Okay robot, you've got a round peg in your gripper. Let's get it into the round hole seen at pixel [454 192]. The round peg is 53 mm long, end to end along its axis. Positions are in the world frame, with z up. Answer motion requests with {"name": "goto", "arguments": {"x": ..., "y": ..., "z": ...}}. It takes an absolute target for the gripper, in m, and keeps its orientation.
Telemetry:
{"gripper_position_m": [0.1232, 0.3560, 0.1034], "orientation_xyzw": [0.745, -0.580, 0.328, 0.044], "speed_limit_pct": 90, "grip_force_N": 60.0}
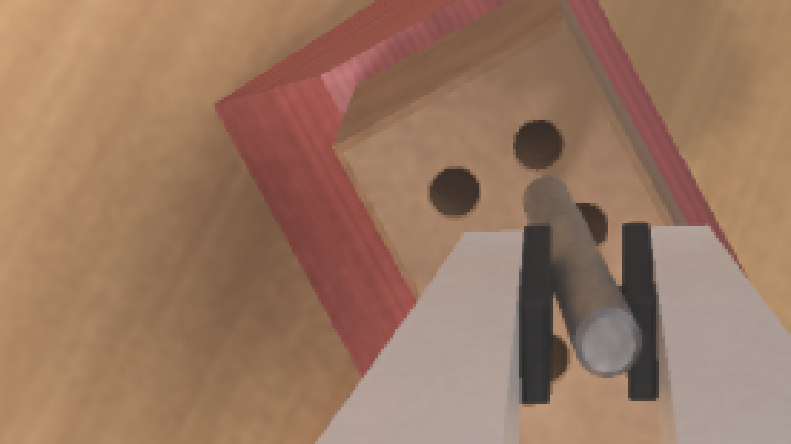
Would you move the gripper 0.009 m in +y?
{"name": "goto", "arguments": {"x": 0.1232, "y": 0.3650, "z": 0.1034}}

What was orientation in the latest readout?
[0.745, -0.580, 0.328, 0.044]
